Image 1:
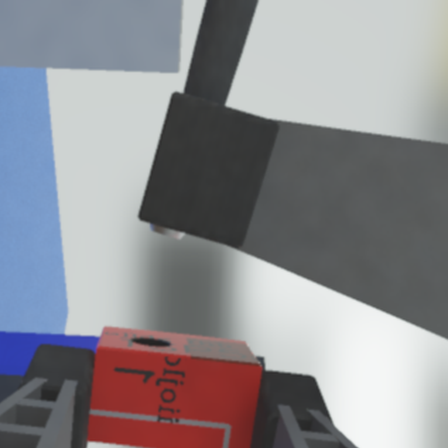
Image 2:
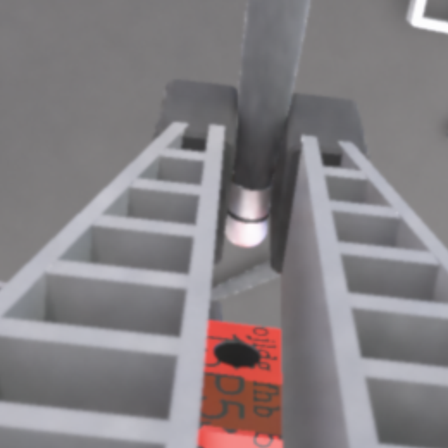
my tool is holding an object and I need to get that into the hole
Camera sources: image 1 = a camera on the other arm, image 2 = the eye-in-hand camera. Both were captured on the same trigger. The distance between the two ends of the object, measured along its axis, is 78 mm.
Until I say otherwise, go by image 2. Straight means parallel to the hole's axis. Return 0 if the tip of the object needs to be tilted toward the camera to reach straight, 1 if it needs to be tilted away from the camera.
0

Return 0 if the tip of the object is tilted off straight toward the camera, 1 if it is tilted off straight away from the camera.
1

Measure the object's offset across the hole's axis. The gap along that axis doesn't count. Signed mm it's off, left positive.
1 mm

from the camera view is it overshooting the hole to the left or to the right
to the left
